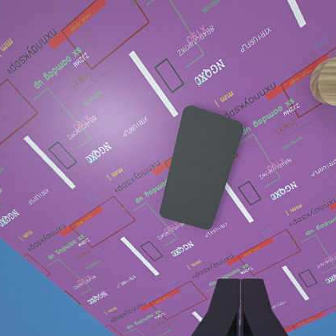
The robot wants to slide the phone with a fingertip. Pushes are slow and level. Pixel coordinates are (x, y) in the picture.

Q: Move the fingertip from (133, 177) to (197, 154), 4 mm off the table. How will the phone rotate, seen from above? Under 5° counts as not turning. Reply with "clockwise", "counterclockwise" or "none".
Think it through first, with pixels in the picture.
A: In the picture, it goes mostly right.
The center of mass is at (199, 172).
The push's line passes above the center of mass.
Pushing right, above the center of mass, turns it clockwise.
Answer: clockwise
